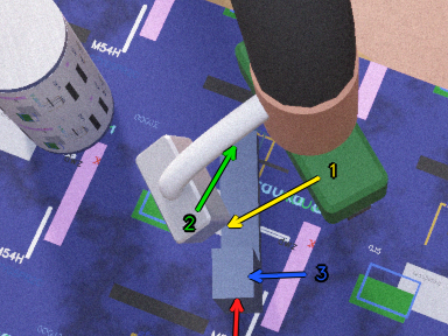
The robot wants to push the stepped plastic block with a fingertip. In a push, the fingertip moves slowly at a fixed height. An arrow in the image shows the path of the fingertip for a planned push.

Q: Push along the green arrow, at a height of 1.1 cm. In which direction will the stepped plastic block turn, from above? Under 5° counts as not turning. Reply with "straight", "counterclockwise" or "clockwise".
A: clockwise

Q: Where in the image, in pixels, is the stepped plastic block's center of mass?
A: [239, 244]

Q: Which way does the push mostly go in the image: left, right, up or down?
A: up

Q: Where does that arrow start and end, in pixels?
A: From [197, 209] to [233, 148]
